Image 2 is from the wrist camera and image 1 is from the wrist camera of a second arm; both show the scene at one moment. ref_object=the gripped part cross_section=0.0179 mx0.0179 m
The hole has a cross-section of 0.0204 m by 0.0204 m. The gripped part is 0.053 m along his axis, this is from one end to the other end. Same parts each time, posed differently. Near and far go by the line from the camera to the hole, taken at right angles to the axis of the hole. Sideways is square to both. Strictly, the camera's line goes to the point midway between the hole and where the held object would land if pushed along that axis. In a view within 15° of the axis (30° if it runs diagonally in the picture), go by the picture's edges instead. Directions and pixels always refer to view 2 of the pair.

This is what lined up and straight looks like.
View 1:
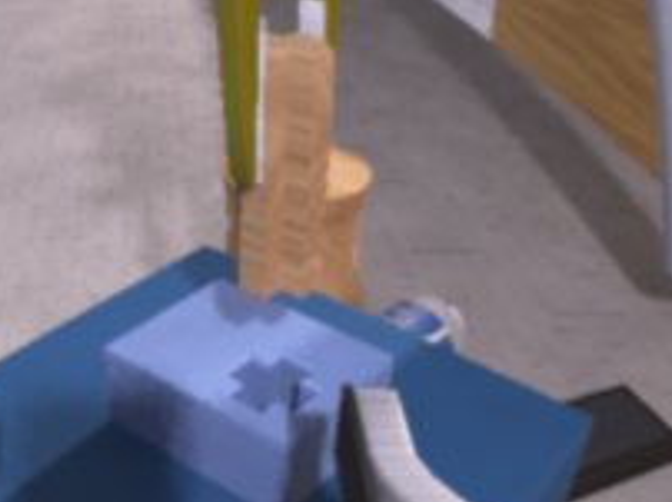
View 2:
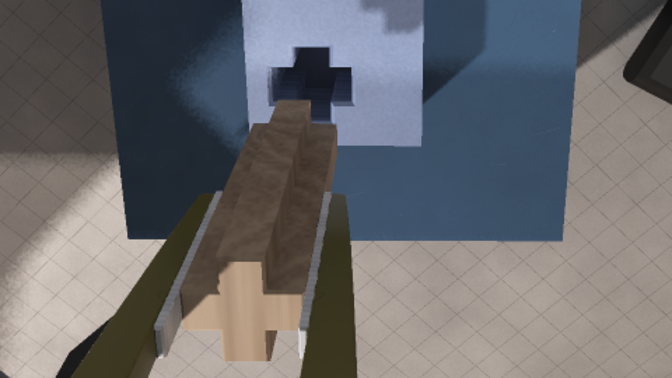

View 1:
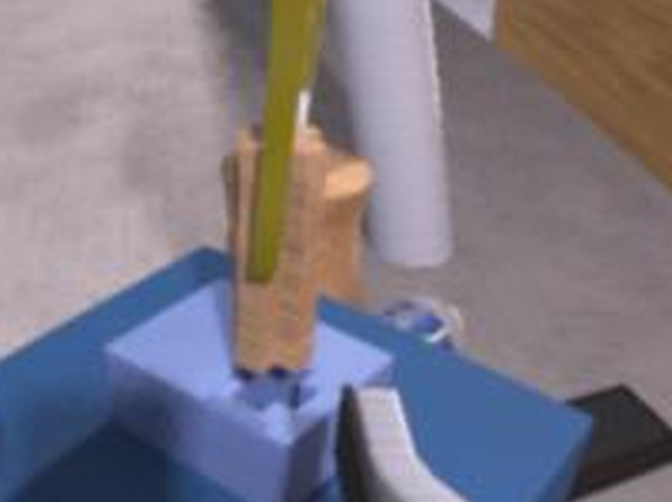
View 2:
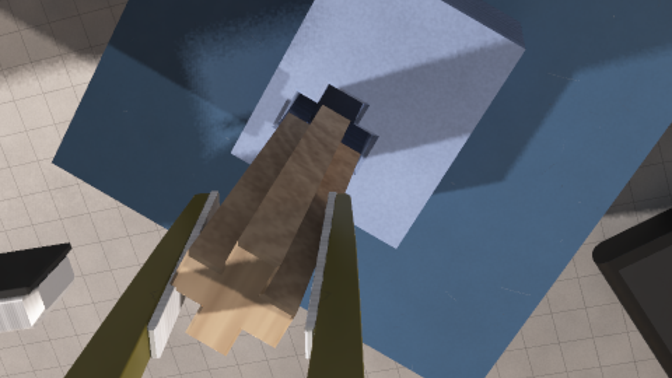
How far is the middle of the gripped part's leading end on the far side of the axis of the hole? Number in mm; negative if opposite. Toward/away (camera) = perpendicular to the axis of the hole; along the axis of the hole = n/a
-0.3

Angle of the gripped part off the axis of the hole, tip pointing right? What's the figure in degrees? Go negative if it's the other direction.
0

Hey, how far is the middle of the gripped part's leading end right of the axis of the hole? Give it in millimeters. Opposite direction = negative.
0.0
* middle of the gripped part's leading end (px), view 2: (317, 145)
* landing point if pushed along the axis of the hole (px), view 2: (325, 130)
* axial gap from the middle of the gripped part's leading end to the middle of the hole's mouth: 7.8 mm

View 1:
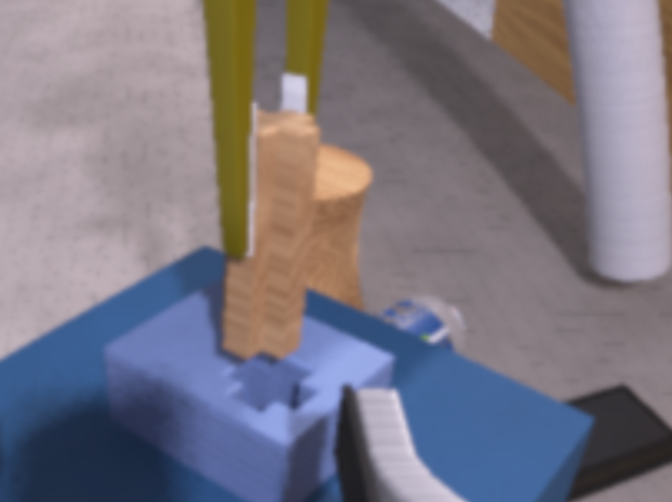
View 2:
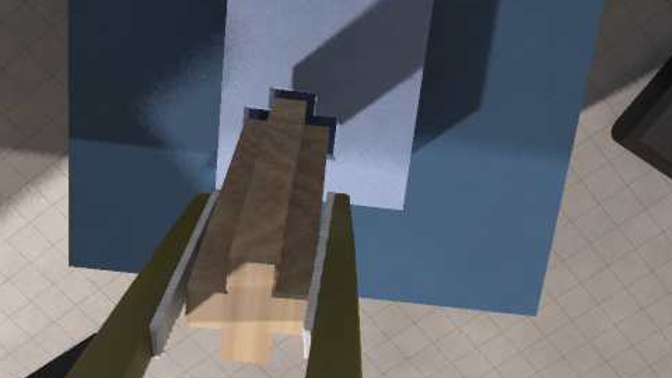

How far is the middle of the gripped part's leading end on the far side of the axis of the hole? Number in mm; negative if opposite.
-4.2

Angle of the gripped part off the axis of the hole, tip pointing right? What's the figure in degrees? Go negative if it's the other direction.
-3
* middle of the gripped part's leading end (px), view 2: (286, 136)
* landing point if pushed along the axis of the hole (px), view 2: (293, 116)
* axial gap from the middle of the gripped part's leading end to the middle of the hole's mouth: 9.5 mm

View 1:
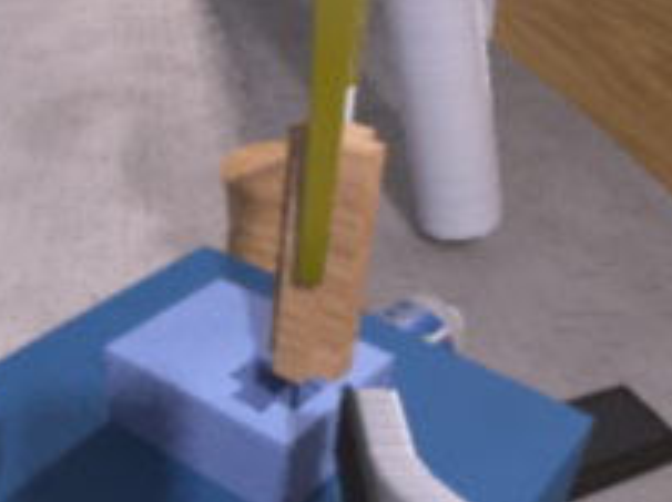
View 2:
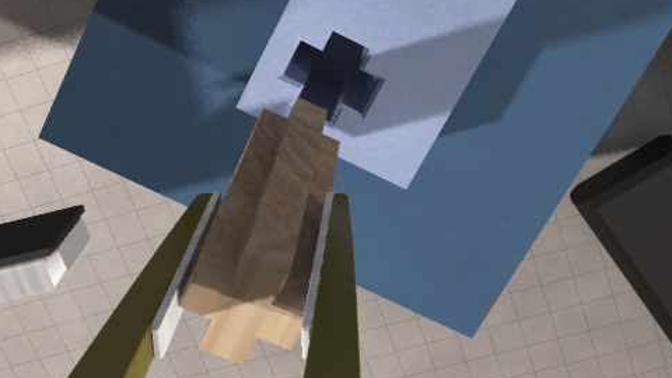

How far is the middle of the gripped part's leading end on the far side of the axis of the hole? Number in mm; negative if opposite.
10.7

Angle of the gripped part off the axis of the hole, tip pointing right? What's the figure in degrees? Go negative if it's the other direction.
-2

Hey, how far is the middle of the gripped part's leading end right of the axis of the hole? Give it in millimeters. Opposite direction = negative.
-3.2
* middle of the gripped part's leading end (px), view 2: (296, 137)
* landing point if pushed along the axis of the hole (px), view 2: (304, 115)
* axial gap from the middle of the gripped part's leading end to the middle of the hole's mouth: 11.6 mm

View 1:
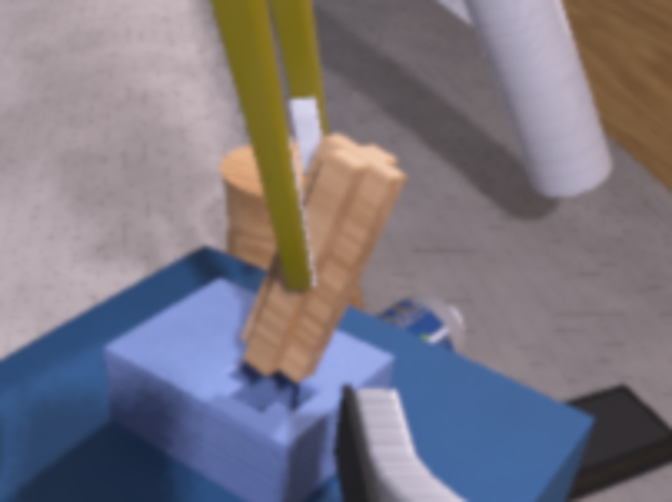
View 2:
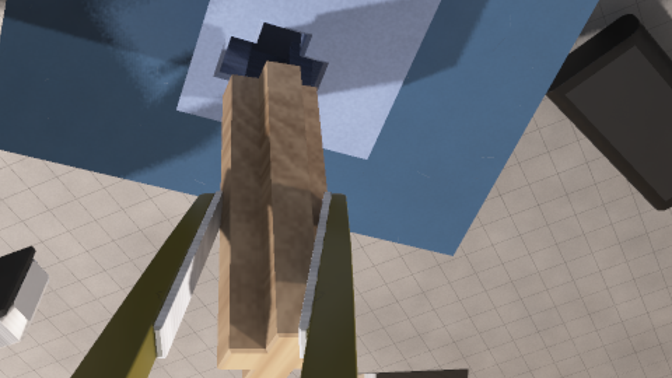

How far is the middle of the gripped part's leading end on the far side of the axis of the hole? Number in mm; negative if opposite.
0.6

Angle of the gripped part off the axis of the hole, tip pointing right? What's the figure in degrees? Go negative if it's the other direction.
-9

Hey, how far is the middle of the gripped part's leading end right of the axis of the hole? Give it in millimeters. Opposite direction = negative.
0.5
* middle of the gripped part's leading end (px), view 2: (270, 90)
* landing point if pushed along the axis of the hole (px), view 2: (273, 72)
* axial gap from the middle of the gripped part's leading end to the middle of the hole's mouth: 6.6 mm
